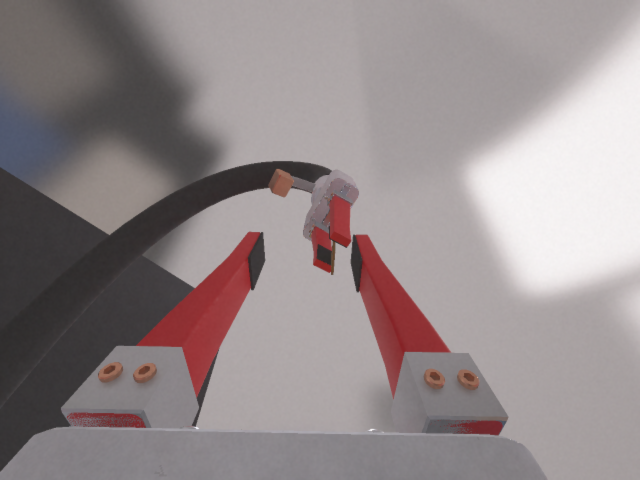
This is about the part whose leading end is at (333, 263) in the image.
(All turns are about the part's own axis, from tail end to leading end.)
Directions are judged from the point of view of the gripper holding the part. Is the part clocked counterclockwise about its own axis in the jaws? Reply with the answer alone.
no
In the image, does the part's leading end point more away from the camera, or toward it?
toward
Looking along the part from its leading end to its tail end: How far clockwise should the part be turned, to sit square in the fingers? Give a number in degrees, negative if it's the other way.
26.5
